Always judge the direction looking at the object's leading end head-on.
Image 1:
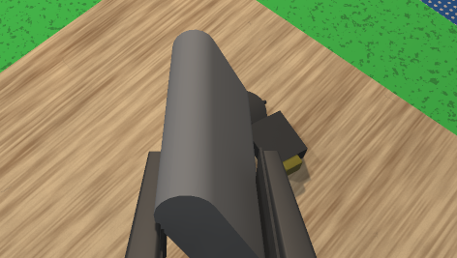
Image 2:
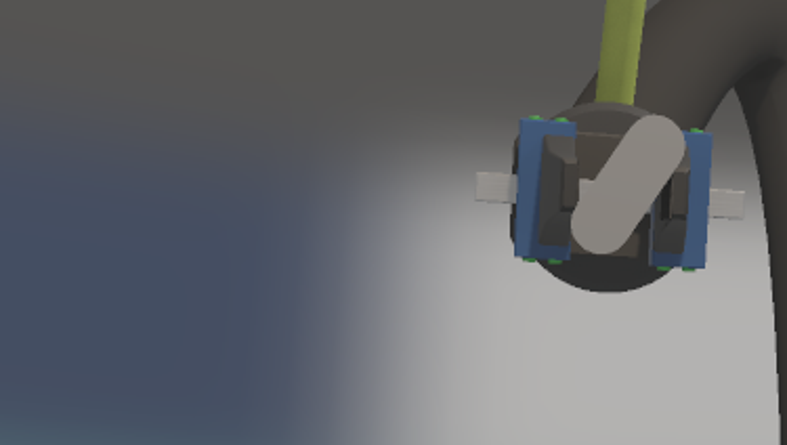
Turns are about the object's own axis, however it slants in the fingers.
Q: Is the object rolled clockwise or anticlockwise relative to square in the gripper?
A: clockwise

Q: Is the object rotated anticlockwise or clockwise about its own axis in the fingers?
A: clockwise

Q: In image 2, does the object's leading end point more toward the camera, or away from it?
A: toward

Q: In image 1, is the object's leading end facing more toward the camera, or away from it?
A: away
